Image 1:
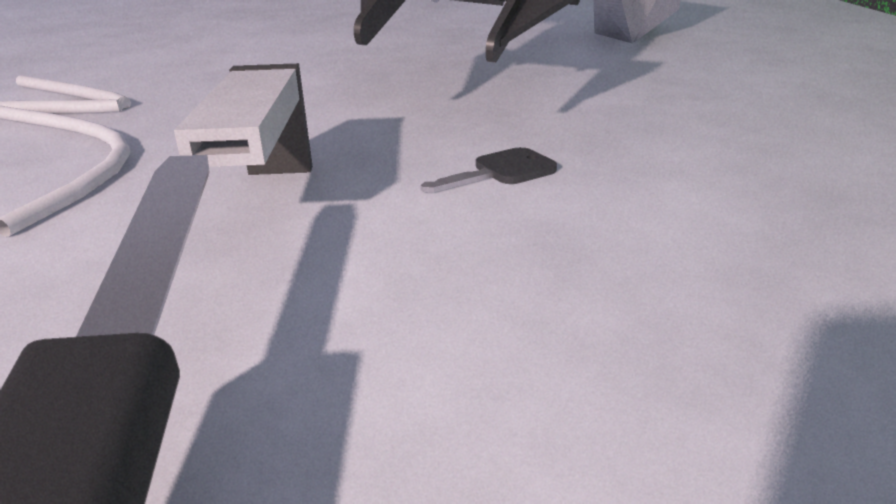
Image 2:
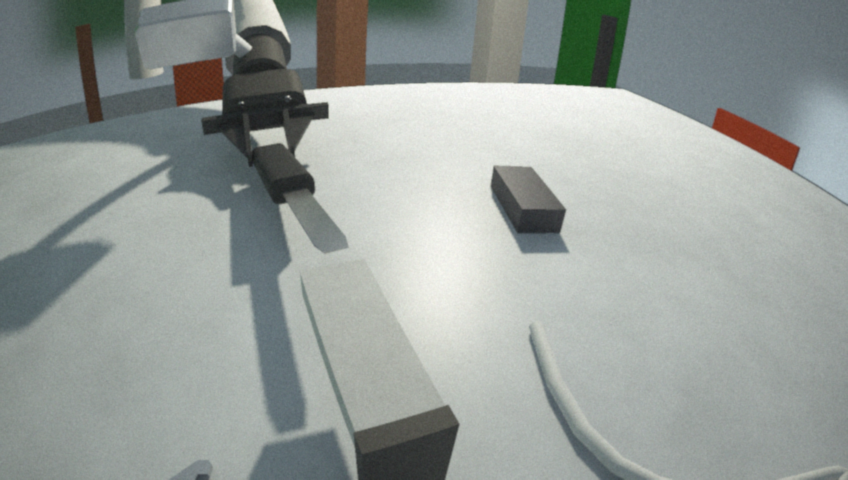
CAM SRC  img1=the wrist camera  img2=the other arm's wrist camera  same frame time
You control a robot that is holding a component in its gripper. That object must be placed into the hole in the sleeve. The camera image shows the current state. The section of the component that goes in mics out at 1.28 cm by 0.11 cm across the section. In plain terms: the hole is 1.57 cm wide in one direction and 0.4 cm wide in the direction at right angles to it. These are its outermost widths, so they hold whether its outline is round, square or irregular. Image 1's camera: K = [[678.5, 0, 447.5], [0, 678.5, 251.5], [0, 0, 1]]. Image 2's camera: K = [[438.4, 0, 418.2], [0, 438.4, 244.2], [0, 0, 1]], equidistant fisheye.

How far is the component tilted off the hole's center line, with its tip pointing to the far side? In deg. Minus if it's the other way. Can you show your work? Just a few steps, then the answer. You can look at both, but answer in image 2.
Tip at (336, 250)
50 mm back along its center line: (304, 204)
If it were straight, that would be at (310, 191)
The difference has a component of 9.4 px to the far side
At about 1.92 px/mm, that's 9.4 / 1.92 = 4.9 mm
Its rear end leans asin(4.9 / 50) = 6° that way, so its tip points to the near side
Answer: -6
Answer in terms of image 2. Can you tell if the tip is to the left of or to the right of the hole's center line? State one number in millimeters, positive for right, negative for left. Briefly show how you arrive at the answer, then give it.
Tip at (336, 250), hole at (333, 277)
Gap along the axis ≈ 12.2 mm
Pushed straight in, it lands at (345, 269)
Its miss has a component of 14.2 px right
Scale that way ≈ 2.93 px/mm
Offset = 14.2 / 2.93 = 4.8 mm
Answer: 4.8
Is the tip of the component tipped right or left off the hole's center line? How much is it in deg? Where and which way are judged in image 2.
6° right
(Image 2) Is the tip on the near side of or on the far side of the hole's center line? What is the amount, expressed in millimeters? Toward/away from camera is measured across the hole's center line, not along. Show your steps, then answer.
Image 2: tip at (336, 250), hole at (333, 277)
Image 1: tip at (188, 156), hole at (219, 147)
Let g be the gap along the axis, d the offset away from image 2's camera, and s the offset to the right in image 2
s ≈ 4.9 mm
In image 2 it looks 8.5 mm out along the axis: 0.63 g - 0.78 d + 0.02 s = 8.5
In image 1 it looks 6.3 mm out along the axis: 0.43 g + 0.81 d + 0.39 s = 6.3
Solving: g = 12.1 mm, d = -1.0 mm
Answer: 1.0 mm to the near side
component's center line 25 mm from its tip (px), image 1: (167, 208)
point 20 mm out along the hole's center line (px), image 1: (199, 175)
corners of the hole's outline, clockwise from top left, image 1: (189, 141), (247, 139), (250, 153), (192, 155)
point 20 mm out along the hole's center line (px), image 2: (320, 246)
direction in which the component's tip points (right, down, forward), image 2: [0.46, 0.41, -0.79]
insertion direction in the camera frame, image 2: [0.39, 0.53, -0.76]
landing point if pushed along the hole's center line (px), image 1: (201, 140)
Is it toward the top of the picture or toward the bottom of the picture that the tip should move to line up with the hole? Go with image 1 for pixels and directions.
down
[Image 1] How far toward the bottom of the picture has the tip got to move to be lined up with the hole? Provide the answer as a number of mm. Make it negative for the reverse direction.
2.1
